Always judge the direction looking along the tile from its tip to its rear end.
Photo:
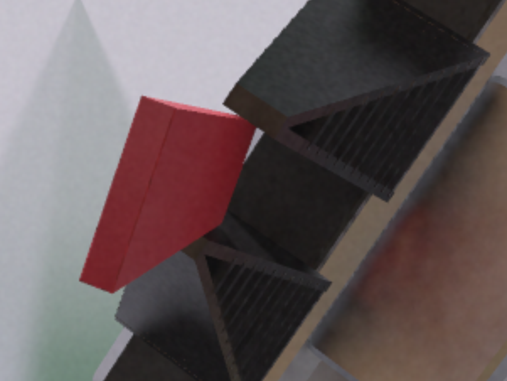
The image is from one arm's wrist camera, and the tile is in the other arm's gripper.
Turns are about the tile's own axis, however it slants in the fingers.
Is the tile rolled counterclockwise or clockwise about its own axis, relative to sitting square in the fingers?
counterclockwise
